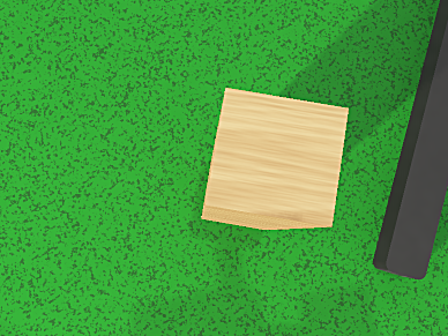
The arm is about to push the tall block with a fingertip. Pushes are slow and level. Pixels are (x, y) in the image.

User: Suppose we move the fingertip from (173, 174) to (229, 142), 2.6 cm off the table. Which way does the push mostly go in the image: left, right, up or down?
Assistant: right

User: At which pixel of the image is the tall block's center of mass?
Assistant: (251, 181)

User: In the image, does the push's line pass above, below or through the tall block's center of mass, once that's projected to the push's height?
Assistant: Above it

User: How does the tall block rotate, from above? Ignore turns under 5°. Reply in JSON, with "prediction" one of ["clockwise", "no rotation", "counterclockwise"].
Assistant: {"prediction": "clockwise"}
